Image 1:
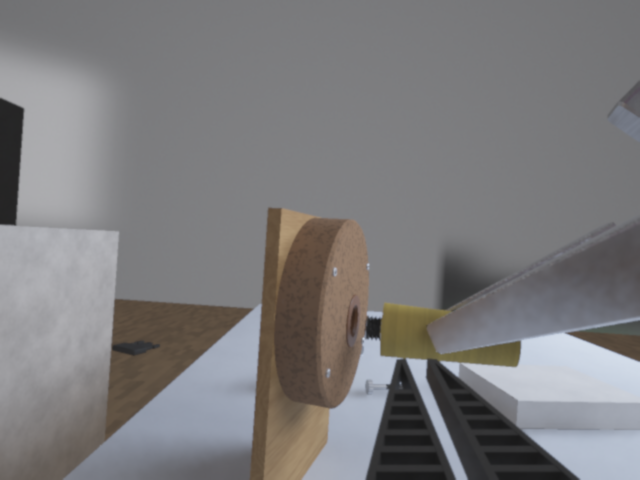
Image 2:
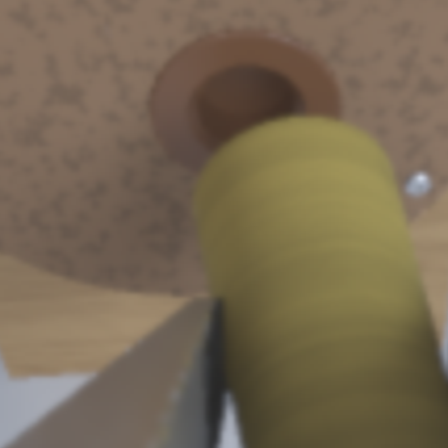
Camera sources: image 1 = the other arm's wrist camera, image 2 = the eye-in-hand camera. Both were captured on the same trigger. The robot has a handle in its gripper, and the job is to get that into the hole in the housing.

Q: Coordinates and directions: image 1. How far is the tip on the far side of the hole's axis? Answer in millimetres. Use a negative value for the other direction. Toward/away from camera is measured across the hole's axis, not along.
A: 6.7
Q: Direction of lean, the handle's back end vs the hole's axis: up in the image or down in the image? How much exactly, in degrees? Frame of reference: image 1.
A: Up, 1.2°
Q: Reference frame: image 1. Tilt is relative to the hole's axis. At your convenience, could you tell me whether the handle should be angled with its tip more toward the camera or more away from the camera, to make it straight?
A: Away
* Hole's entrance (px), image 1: (354, 320)
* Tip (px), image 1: (366, 327)
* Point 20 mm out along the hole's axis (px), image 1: (386, 324)
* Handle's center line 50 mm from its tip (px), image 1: (447, 336)
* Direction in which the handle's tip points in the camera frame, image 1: [-0.97, -0.06, 0.22]
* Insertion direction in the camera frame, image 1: [-0.95, -0.06, 0.32]
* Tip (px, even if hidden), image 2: (284, 156)
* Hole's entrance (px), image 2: (246, 114)
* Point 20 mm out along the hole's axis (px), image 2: (251, 195)
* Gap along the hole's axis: 6.5 mm
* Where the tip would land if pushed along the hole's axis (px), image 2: (282, 131)
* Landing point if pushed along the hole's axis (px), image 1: (356, 326)
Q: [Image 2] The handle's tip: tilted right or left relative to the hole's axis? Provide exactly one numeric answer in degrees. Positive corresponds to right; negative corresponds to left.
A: -5.6
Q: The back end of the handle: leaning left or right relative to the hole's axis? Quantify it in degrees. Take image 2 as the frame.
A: Right, 5.6°
